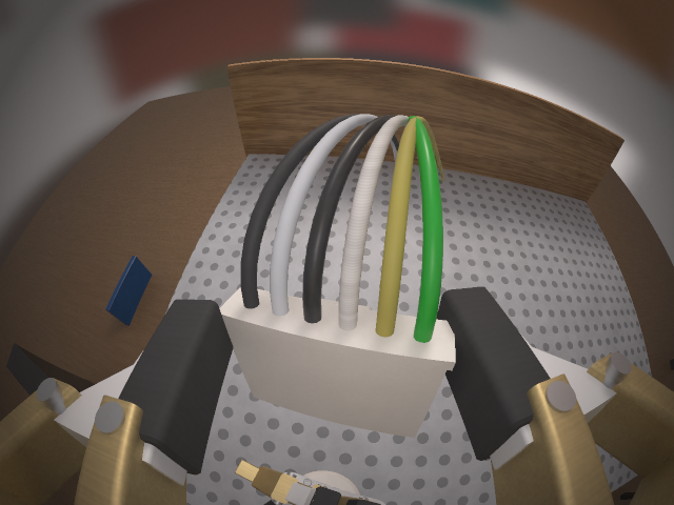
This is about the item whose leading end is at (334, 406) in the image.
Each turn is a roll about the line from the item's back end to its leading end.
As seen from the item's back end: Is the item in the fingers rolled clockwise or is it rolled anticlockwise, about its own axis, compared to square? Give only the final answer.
Clockwise

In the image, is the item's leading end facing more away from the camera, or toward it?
Away
